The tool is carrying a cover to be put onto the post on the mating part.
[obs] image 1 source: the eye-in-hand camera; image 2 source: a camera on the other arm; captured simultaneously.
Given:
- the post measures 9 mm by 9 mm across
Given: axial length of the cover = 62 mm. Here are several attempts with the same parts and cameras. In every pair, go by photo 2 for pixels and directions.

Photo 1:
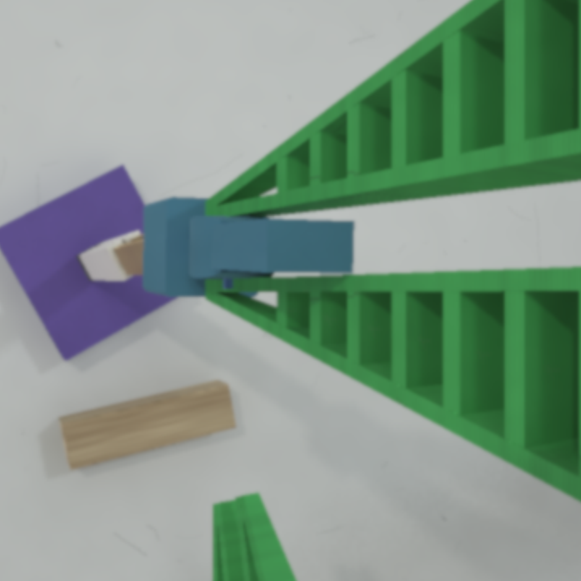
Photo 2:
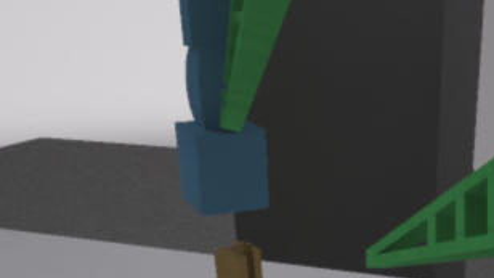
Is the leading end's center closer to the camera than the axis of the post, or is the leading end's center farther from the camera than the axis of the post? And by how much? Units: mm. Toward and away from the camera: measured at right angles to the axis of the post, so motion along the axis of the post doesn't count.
2 mm closer

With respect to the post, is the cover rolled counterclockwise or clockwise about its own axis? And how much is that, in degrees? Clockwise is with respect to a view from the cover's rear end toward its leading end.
29° clockwise

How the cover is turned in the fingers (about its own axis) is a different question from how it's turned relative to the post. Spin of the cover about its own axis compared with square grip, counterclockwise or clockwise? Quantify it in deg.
0°

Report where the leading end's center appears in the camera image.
[225, 202]

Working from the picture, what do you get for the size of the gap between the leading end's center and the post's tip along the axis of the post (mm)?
13

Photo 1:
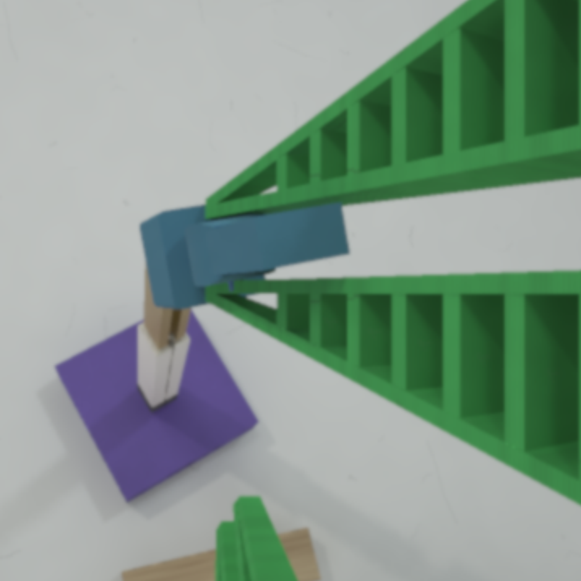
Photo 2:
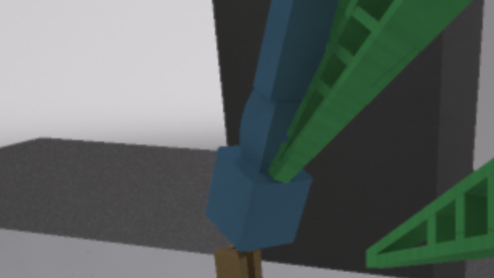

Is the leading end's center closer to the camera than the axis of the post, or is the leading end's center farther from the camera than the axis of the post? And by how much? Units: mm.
3 mm closer

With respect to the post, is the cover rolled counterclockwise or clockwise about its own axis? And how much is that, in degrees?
16° clockwise

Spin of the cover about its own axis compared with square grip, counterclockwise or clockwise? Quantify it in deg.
11° counterclockwise

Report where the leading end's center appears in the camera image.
[249, 228]

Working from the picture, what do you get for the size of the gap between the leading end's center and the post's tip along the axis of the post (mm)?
6

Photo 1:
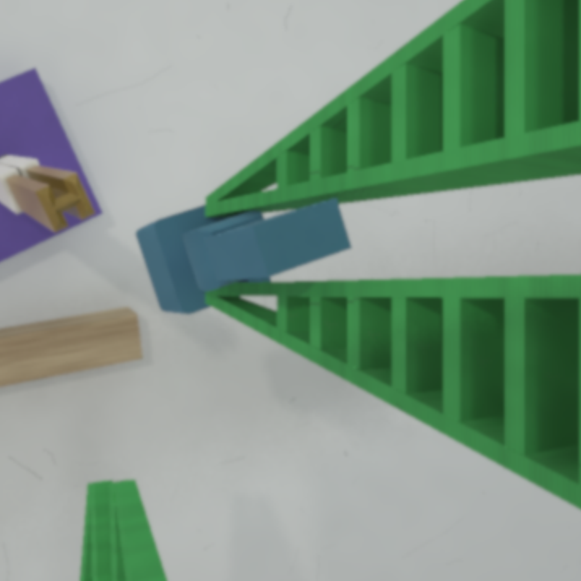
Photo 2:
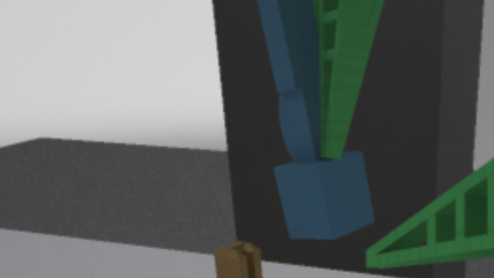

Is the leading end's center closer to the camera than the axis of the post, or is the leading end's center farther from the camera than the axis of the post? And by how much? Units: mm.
1 mm farther

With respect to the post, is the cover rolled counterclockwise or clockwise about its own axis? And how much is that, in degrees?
8° clockwise

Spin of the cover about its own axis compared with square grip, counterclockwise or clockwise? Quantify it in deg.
19° counterclockwise

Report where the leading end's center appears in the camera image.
[332, 229]

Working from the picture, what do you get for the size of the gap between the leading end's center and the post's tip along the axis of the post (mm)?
3

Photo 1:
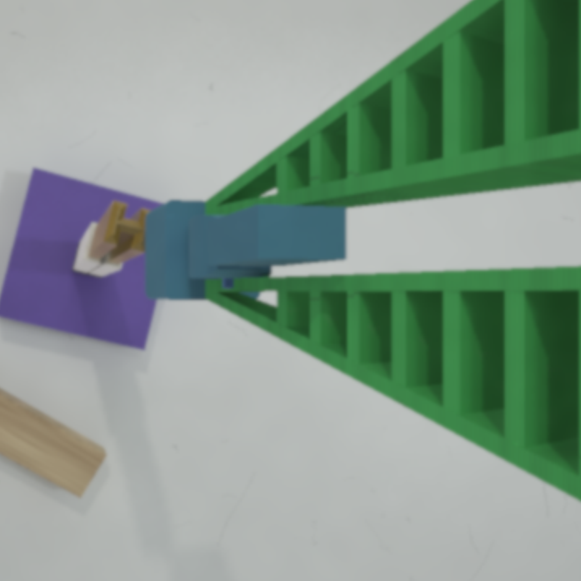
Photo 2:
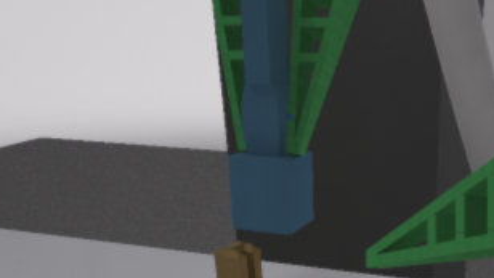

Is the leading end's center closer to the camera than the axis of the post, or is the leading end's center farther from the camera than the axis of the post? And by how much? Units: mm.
8 mm farther

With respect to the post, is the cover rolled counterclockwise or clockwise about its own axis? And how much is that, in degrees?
14° counterclockwise

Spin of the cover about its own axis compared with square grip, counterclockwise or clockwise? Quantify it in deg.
0°

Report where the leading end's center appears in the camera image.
[274, 224]

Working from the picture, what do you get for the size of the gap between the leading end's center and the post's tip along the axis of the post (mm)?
3
